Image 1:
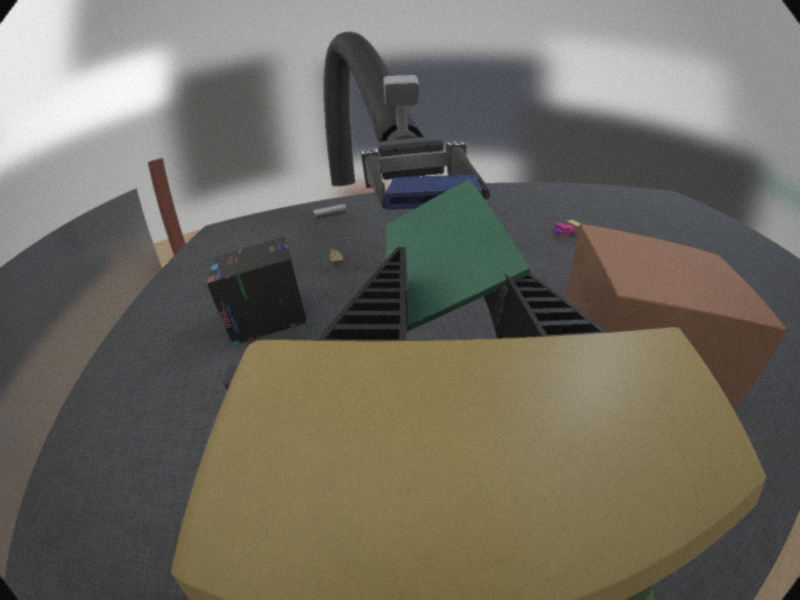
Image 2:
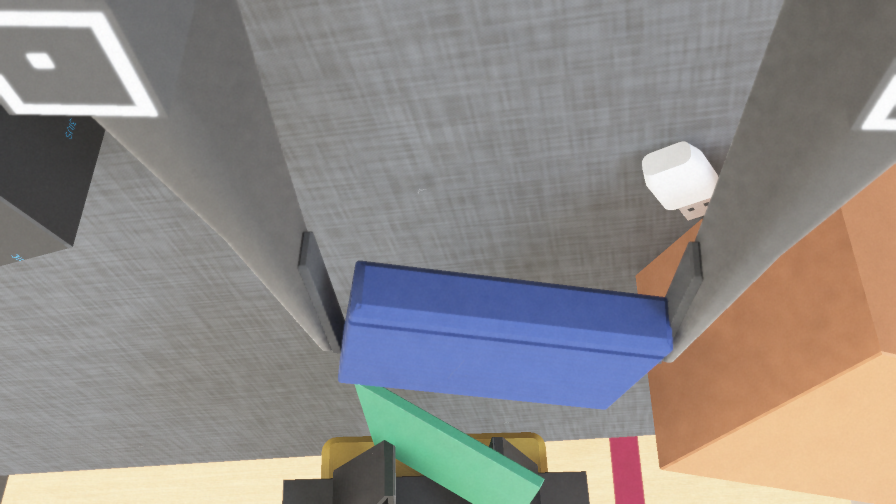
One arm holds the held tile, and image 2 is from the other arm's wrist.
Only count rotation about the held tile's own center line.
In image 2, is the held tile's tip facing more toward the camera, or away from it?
toward
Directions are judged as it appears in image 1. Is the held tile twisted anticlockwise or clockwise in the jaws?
anticlockwise
